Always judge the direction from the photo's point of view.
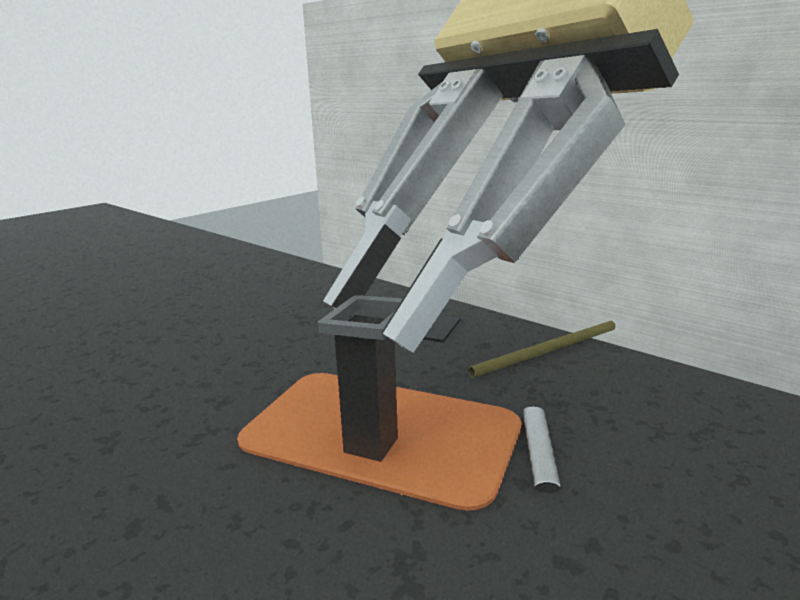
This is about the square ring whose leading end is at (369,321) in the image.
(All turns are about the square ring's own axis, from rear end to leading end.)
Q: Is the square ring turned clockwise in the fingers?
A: no
